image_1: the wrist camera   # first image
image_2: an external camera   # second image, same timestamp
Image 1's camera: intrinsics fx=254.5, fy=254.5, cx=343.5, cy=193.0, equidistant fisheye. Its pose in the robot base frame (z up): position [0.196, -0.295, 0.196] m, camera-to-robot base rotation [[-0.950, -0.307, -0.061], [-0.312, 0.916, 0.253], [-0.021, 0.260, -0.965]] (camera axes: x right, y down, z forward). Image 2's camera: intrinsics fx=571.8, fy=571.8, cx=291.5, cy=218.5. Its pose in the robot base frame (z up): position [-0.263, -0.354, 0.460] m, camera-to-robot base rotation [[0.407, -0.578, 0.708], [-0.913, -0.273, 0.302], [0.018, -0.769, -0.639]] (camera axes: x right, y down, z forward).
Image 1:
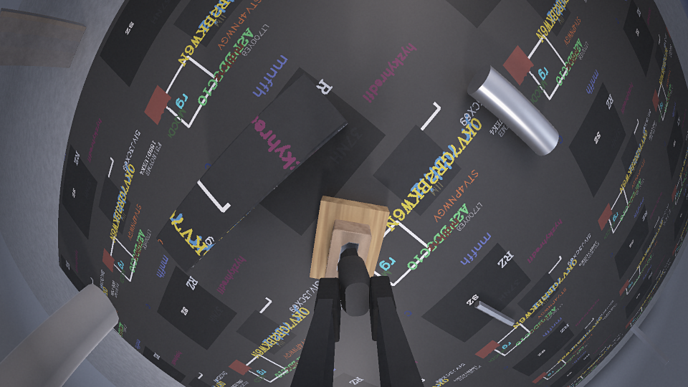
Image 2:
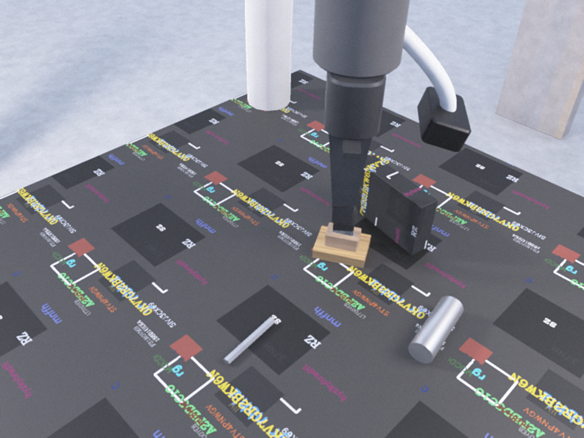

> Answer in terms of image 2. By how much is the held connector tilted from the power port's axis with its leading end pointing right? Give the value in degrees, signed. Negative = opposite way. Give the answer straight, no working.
-1
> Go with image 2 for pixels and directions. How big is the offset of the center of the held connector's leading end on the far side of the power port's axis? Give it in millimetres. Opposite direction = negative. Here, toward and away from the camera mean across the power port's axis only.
-0.8
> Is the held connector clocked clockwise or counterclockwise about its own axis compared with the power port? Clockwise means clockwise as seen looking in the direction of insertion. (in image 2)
Counterclockwise
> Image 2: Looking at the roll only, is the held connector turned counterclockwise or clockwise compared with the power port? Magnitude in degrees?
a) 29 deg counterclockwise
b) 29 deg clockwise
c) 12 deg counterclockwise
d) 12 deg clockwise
c
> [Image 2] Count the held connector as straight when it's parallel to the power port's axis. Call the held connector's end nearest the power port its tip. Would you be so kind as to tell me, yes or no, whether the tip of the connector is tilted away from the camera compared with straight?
Yes
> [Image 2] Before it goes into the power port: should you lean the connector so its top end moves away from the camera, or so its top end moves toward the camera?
away
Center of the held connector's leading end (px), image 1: [348, 265]
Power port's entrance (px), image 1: [347, 259]
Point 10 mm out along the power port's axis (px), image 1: [346, 269]
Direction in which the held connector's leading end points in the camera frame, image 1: [-0.11, -0.25, 0.96]
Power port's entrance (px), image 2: [343, 231]
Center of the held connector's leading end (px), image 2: [343, 228]
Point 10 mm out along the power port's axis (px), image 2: [344, 224]
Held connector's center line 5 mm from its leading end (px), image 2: [343, 224]
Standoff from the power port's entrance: 5.2 mm
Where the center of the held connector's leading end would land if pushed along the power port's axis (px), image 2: [342, 231]
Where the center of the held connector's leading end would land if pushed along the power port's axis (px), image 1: [348, 260]
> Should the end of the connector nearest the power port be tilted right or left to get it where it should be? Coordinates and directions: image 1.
right
